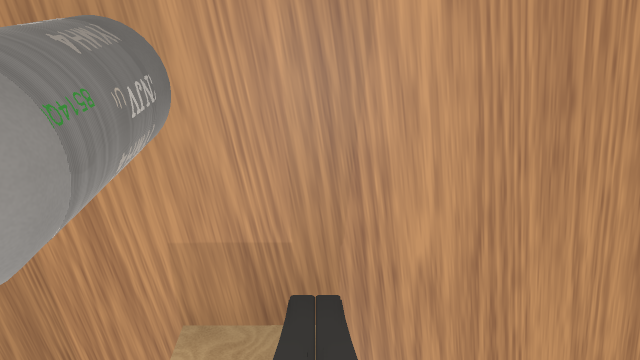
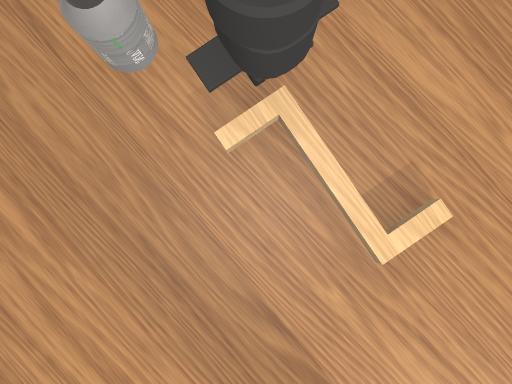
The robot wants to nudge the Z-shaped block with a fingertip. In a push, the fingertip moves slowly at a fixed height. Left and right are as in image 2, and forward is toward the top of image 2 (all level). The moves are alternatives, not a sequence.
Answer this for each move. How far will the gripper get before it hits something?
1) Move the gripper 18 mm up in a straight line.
All the way
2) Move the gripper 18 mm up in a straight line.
All the way
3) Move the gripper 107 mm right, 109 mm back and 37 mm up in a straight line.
About 13 mm
